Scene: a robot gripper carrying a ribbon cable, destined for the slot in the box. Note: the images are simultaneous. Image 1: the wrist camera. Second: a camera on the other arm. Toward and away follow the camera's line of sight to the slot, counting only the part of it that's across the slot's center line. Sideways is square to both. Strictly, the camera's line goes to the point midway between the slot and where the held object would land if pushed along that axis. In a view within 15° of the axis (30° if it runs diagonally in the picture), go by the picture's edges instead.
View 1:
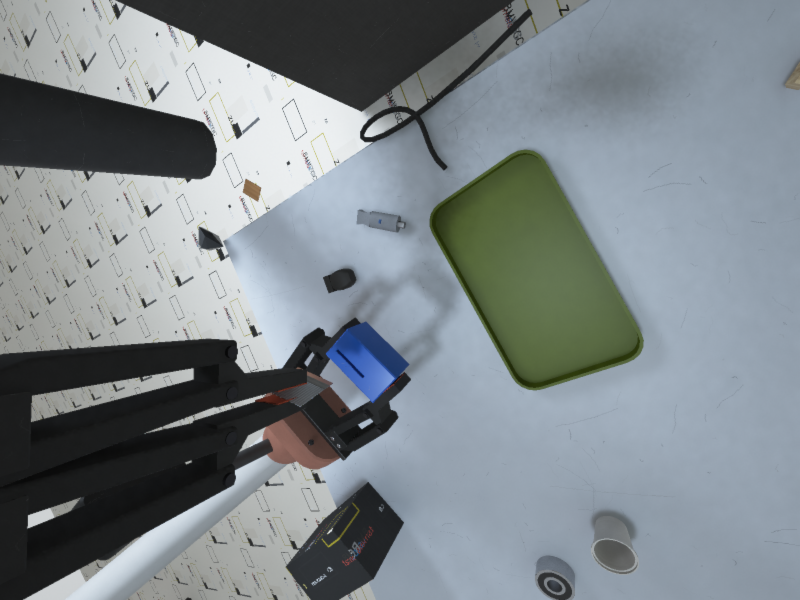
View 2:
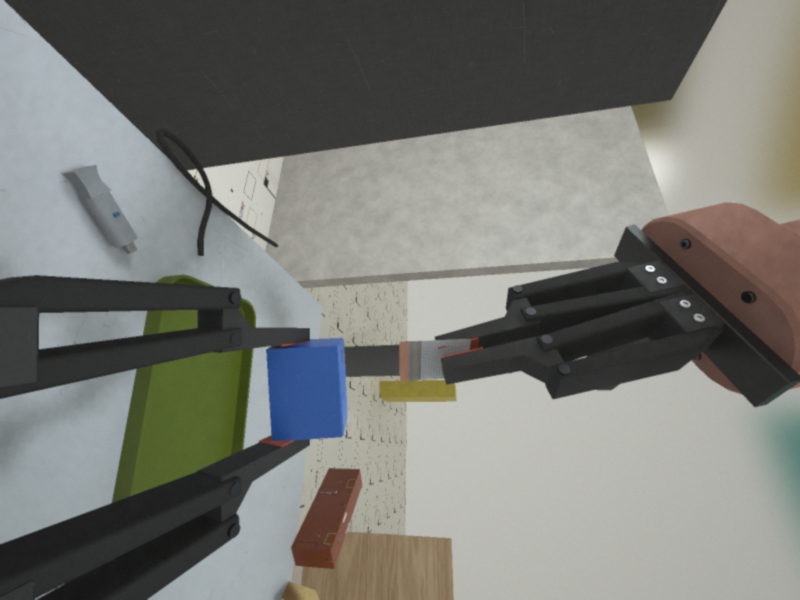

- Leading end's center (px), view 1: (315, 375)
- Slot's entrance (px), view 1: (350, 363)
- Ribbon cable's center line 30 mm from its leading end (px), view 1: (282, 394)
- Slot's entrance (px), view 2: (342, 375)
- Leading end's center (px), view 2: (399, 361)
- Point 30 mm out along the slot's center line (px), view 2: (405, 371)
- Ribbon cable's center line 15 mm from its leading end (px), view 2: (431, 360)
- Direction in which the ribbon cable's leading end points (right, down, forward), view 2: [-1.00, 0.03, -0.05]
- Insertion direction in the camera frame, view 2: [-1.00, 0.04, -0.06]
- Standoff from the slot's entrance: 27.1 mm
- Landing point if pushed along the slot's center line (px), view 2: (340, 364)
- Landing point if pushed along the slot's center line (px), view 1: (336, 362)
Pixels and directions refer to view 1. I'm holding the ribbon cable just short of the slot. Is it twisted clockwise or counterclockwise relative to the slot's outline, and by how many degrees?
Counterclockwise, 24 degrees.
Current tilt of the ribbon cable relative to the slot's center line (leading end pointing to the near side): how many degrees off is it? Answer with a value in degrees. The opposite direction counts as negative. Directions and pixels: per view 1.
1
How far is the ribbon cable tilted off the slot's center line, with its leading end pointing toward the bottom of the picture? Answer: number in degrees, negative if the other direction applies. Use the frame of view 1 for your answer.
-1
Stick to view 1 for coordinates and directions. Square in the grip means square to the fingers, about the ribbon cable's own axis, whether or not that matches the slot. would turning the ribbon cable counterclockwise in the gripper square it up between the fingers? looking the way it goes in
yes
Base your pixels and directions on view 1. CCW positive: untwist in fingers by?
+20°
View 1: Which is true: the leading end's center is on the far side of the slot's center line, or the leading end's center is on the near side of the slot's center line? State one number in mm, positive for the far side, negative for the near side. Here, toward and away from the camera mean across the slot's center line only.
7.5
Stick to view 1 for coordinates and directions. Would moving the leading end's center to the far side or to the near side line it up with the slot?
Near side
